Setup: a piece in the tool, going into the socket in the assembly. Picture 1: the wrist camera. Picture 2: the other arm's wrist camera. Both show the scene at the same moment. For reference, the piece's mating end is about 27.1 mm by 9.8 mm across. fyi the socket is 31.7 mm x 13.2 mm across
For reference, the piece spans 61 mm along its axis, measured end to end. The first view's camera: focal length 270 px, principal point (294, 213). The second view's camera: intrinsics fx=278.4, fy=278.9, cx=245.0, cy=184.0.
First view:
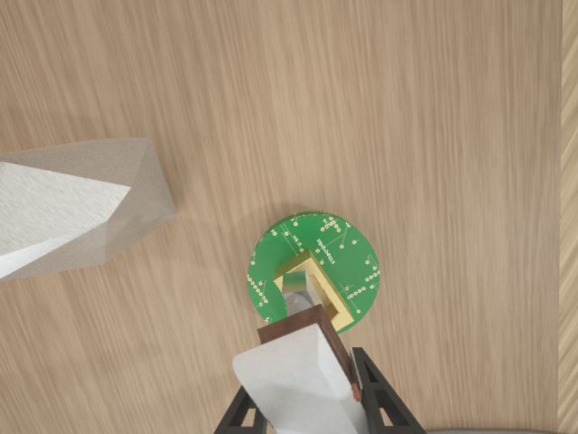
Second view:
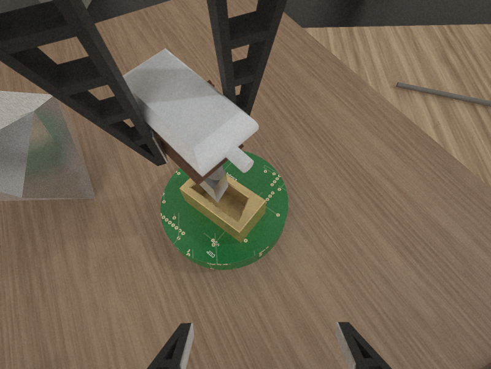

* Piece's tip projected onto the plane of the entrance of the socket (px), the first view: (304, 287)

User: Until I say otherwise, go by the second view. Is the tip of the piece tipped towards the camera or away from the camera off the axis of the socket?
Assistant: Away
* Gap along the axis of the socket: 4.8 mm
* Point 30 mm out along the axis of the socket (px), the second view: (214, 159)
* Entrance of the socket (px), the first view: (314, 301)
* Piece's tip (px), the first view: (305, 291)
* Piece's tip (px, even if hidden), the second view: (207, 179)
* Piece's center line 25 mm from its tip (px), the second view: (198, 154)
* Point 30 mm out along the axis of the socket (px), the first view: (322, 342)

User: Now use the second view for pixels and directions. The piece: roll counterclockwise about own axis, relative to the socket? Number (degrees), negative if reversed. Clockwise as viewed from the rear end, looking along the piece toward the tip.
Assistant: -8

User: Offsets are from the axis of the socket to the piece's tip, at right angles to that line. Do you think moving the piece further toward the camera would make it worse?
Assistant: No

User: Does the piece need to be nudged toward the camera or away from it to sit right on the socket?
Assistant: Toward it
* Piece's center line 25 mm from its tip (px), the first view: (308, 329)
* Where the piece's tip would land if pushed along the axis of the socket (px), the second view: (208, 184)
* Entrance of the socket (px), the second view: (221, 193)

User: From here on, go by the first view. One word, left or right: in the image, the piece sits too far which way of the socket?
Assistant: left

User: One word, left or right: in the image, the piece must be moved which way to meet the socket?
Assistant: right

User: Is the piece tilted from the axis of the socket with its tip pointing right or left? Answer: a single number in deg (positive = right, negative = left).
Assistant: 2

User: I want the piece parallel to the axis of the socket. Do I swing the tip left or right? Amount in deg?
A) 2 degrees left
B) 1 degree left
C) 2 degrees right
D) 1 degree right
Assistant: A
